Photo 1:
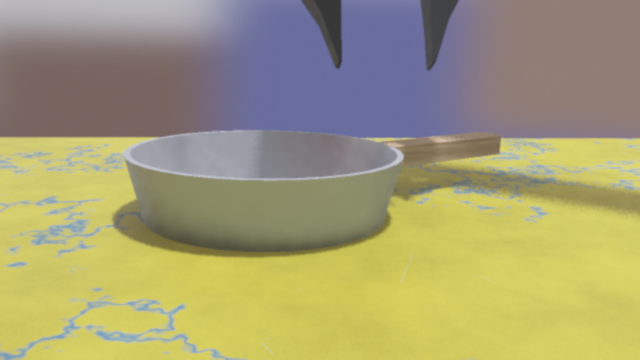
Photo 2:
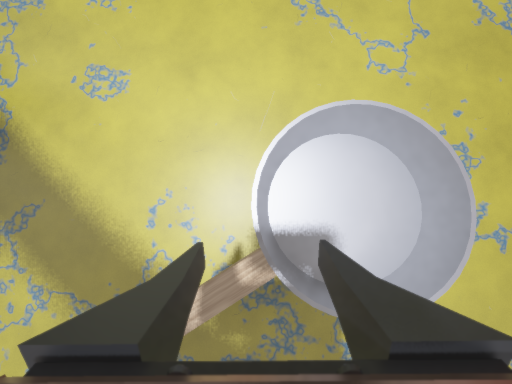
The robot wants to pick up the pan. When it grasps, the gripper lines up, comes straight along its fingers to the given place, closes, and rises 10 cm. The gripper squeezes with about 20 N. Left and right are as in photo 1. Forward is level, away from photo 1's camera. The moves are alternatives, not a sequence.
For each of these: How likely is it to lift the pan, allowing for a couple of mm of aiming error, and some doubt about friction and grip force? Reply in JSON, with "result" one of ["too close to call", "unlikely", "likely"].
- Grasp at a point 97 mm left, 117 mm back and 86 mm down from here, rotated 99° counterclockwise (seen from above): {"result": "unlikely"}
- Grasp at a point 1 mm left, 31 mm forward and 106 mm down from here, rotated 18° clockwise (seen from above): {"result": "unlikely"}
